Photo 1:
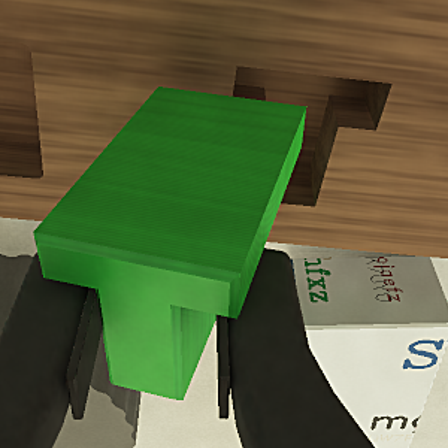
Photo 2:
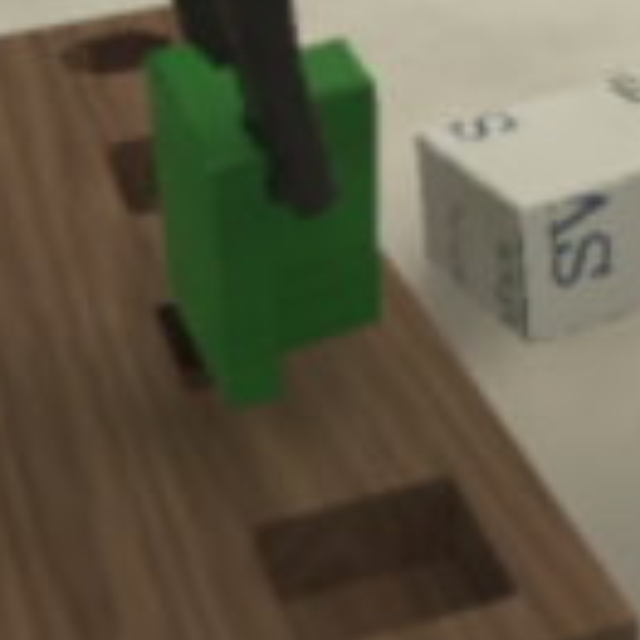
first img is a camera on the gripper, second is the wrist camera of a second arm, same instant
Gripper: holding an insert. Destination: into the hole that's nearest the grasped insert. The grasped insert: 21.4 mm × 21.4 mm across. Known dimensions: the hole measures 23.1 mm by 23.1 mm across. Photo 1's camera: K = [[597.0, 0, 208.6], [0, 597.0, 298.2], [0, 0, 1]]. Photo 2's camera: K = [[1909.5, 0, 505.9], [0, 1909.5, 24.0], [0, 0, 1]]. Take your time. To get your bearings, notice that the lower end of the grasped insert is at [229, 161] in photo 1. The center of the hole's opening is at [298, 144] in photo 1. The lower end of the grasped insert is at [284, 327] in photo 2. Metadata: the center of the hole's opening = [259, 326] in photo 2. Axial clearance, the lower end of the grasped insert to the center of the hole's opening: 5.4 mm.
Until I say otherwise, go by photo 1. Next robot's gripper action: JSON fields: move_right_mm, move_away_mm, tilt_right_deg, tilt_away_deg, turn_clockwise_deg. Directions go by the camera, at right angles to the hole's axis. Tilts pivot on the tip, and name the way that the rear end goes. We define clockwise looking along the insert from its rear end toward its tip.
{"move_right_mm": 10.9, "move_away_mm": 2.0, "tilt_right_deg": 15, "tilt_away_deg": 5, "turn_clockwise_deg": 6}
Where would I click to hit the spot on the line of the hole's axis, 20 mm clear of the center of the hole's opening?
[312, 222]
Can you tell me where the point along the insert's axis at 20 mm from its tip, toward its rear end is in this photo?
[189, 237]
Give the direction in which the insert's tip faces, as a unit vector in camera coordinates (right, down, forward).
[0.28, -0.65, 0.71]
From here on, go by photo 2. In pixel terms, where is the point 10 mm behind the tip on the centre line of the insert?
[280, 267]
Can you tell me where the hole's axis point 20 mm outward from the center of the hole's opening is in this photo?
[241, 184]
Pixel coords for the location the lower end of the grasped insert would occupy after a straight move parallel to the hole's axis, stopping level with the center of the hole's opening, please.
[288, 366]
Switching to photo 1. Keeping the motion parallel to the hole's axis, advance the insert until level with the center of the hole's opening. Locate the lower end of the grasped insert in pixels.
[228, 143]
